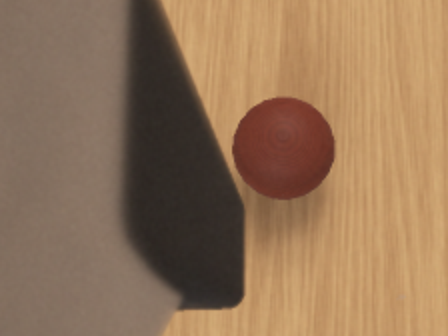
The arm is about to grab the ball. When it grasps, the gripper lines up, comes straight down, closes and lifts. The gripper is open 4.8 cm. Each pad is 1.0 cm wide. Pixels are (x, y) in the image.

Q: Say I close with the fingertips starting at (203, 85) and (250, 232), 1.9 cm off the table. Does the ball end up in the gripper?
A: No
